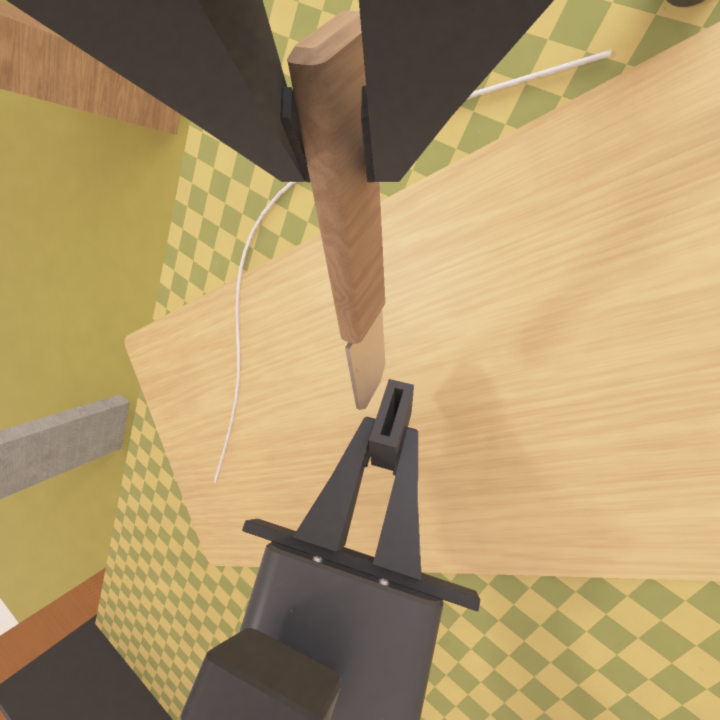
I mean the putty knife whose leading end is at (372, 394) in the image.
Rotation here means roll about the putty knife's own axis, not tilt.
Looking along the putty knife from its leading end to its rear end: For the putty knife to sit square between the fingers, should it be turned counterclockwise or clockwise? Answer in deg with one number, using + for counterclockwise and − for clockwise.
-24
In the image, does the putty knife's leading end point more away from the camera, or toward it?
Away
